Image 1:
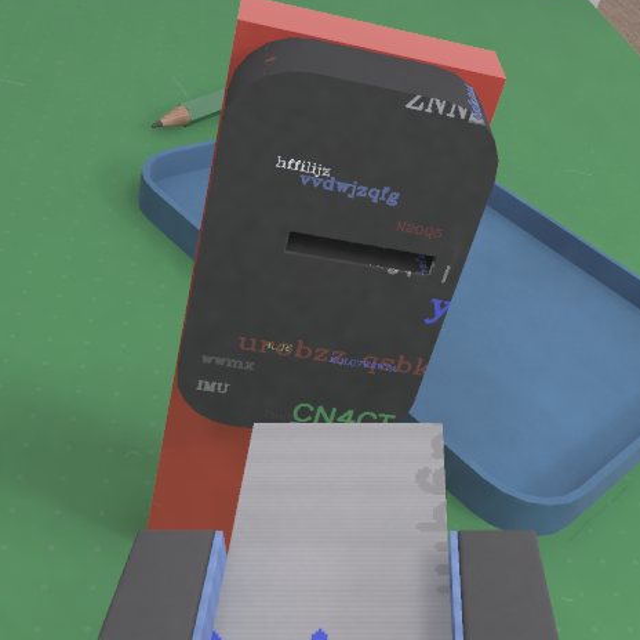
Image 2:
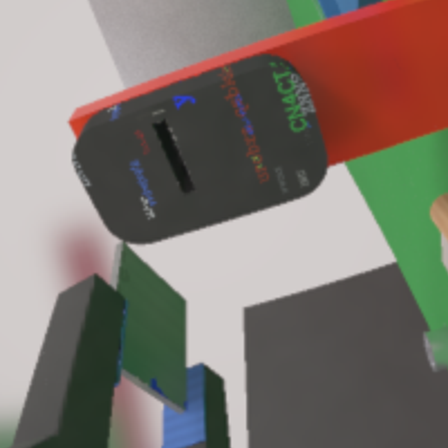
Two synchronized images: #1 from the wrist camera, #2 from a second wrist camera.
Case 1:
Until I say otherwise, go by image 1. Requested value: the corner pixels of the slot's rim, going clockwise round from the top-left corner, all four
(289, 232), (434, 257), (428, 275), (285, 251)
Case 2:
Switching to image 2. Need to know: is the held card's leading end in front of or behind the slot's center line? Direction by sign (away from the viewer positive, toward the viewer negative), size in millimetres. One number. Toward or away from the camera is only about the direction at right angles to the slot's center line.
6.7
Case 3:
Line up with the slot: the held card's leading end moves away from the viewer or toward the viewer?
Toward
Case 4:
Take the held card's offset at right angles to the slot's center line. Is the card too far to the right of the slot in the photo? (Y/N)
N
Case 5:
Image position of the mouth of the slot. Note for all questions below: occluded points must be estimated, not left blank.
(174, 158)
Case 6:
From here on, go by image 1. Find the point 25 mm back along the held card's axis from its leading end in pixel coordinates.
(335, 599)
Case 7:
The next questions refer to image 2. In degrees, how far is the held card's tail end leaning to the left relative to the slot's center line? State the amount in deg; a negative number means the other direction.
-3
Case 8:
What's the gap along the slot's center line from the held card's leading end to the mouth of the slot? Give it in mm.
47.1 mm
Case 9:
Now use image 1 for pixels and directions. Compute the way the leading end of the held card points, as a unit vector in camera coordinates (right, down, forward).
[0.00, -0.53, 0.85]
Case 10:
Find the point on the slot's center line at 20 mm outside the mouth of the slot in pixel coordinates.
(366, 327)
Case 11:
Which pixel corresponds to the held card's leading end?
(348, 427)
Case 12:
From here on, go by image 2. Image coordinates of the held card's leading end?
(153, 273)
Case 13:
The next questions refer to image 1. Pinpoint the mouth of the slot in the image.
(360, 254)
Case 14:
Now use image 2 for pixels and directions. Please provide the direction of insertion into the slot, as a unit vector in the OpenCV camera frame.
[0.04, -0.46, 0.89]
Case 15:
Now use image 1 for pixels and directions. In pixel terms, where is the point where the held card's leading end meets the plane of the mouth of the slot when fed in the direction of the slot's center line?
(339, 226)
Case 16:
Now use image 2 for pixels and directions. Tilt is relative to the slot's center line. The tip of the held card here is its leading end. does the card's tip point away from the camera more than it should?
no
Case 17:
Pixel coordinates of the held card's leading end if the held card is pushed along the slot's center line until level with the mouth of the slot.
(166, 176)
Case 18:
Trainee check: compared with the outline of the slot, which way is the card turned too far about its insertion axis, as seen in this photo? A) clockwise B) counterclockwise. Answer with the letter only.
B
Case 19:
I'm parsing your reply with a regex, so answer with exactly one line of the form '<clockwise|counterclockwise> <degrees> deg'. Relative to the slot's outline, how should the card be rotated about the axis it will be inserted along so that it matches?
clockwise 15 deg
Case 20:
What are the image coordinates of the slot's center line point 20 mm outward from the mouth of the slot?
(171, 191)
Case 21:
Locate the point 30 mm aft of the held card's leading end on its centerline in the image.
(146, 379)
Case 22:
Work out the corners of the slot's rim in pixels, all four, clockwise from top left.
(152, 124), (165, 119), (195, 191), (184, 194)
